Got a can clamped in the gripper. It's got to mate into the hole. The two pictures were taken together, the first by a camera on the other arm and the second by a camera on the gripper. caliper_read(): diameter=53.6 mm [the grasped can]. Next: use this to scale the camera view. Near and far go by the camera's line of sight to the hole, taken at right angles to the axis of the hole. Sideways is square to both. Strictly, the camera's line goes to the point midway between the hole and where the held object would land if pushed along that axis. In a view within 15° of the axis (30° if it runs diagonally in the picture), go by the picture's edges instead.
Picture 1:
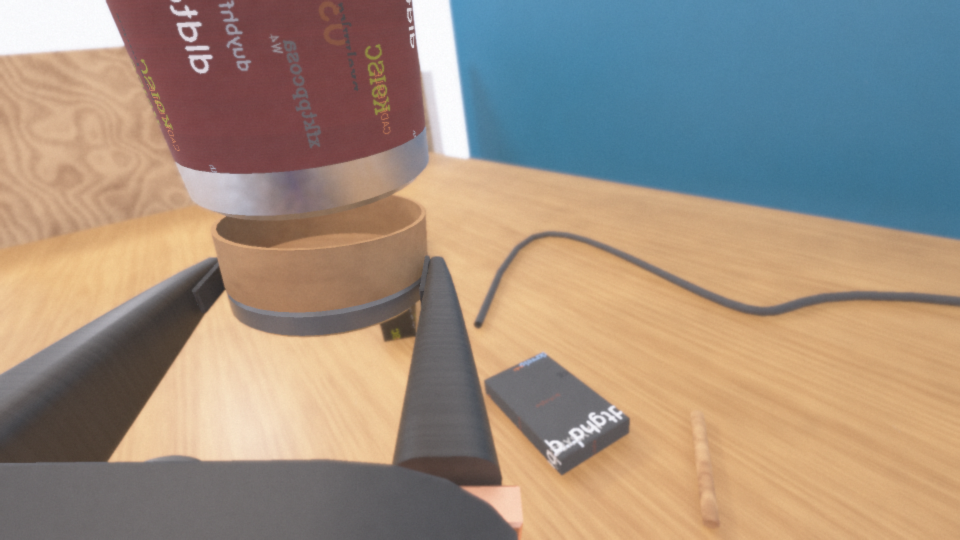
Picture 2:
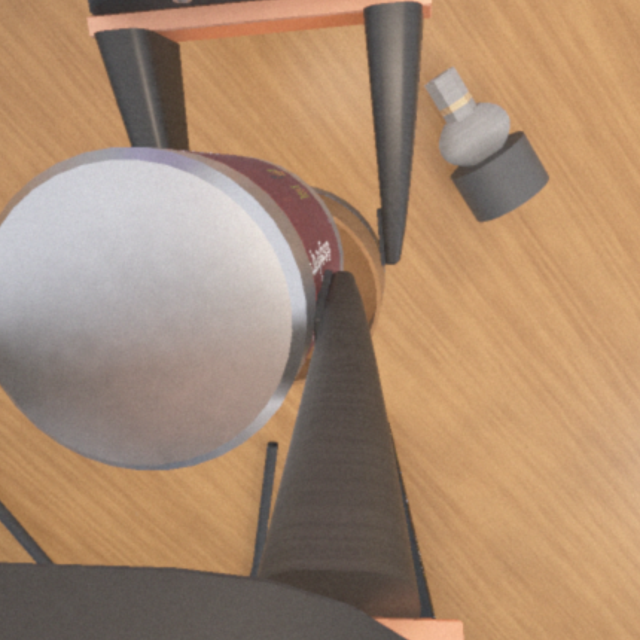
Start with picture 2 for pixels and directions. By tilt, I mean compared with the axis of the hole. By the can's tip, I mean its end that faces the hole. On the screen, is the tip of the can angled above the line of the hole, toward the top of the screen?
No
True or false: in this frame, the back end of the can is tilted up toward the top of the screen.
True
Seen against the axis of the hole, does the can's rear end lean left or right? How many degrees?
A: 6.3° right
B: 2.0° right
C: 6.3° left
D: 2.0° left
B
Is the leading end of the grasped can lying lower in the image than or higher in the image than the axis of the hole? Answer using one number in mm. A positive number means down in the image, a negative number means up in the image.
-15.4
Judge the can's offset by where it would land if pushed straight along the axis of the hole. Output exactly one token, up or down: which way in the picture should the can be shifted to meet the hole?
down
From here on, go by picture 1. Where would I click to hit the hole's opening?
[325, 214]
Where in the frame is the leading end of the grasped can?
[318, 174]
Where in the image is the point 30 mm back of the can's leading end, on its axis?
[282, 32]
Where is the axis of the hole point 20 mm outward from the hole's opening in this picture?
[315, 142]
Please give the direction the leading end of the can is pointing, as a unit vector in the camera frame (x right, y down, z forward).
[0.04, 0.84, 0.54]
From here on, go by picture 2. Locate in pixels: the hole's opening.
[282, 296]
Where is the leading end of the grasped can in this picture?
[241, 260]
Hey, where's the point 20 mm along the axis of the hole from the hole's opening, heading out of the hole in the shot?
[266, 323]
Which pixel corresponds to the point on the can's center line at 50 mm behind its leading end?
[174, 297]
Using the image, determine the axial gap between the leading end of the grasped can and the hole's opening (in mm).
14.6 mm
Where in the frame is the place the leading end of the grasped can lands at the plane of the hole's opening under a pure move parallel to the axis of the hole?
[256, 245]
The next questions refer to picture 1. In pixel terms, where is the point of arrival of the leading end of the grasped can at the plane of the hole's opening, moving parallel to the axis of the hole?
[326, 232]
